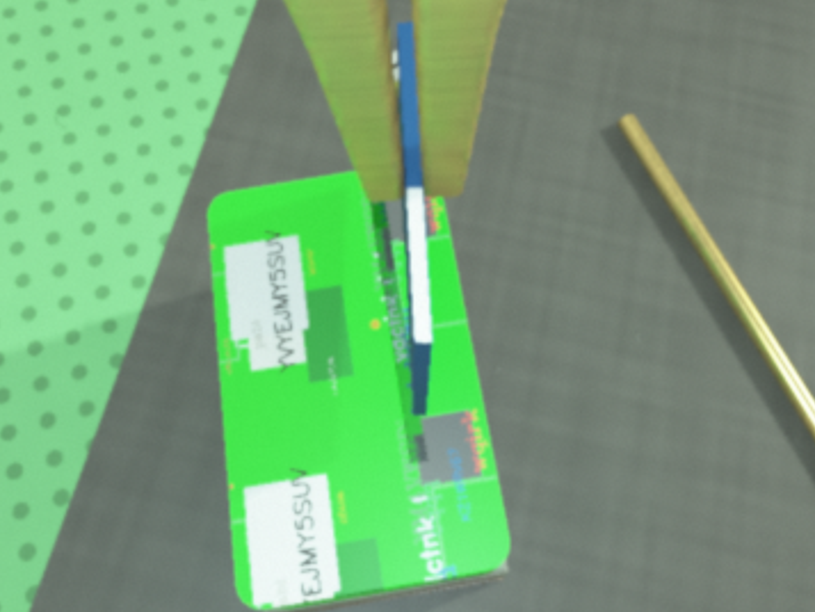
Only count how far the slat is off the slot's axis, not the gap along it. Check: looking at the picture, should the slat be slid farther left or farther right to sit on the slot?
Farther left
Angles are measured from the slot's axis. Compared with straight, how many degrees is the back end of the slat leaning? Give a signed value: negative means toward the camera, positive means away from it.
+2°
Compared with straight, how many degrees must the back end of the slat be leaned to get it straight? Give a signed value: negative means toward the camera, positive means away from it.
-2°
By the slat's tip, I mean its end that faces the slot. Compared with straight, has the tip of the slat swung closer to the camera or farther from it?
closer
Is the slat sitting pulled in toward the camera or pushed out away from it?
Pushed out away from the camera, 7 mm.
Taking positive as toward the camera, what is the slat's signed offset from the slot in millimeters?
-7 mm
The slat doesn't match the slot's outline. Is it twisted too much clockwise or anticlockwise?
clockwise
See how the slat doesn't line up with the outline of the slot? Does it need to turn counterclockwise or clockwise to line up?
counterclockwise
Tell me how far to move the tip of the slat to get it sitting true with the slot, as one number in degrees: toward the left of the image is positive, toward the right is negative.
-2°
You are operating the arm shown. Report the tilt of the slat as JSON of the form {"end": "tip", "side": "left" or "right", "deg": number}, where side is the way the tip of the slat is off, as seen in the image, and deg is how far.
{"end": "tip", "side": "left", "deg": 2}
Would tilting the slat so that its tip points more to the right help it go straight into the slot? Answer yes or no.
yes
